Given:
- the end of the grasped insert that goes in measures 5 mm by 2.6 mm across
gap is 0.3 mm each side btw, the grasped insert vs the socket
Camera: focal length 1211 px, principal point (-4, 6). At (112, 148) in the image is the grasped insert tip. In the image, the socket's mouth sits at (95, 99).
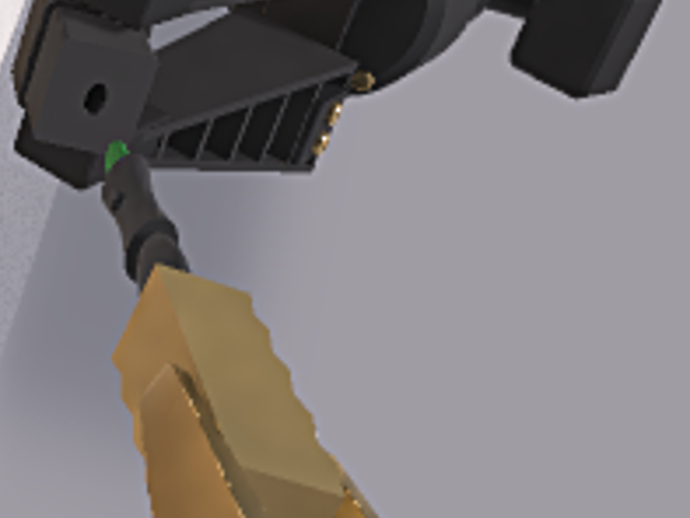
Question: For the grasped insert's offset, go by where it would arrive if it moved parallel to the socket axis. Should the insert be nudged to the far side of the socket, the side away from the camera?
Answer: No

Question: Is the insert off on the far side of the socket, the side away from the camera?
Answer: Yes

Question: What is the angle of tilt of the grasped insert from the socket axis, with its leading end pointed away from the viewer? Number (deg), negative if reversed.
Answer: 5

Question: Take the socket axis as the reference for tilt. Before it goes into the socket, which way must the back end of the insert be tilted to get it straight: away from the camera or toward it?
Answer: The back end must be tilted 5° away from the camera.

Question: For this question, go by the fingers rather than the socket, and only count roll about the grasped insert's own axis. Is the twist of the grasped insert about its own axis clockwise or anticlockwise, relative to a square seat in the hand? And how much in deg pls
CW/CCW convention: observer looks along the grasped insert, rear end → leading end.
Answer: Can't tell exactly from this view: somewhere between 10° clockwise and 20° anticlockwise. I'd look again from closer, or from another side.

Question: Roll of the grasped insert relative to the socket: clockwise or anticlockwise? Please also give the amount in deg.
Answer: Can't tell exactly from this view: probably between 16° clockwise and 14° anticlockwise. I'd look again from closer, or from another side.
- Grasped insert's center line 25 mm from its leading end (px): (142, 226)
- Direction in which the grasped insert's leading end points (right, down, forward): [-0.07, -0.30, 0.95]
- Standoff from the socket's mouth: 10.5 mm
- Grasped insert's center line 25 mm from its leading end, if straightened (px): (142, 240)
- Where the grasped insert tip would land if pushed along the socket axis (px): (101, 117)
